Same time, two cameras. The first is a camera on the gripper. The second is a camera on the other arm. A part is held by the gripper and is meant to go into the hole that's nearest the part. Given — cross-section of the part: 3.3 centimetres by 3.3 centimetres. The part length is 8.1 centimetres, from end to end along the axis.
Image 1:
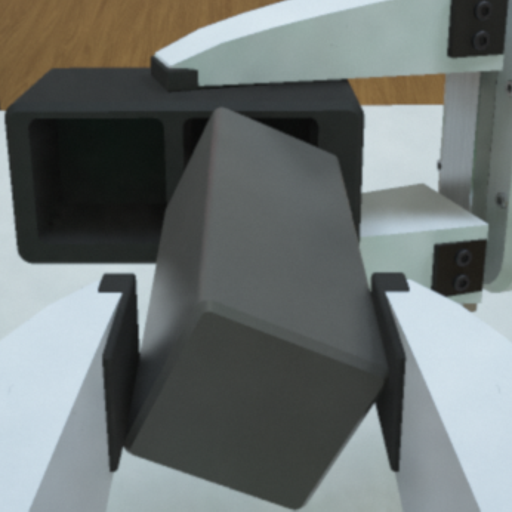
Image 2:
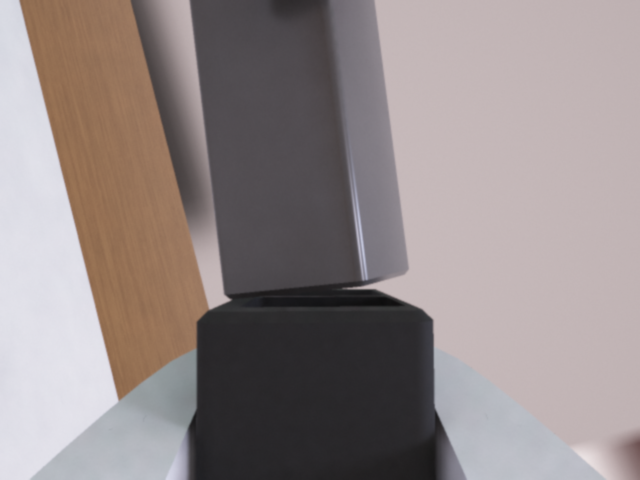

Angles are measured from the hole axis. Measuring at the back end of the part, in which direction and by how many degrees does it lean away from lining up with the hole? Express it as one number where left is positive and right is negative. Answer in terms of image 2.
+7°
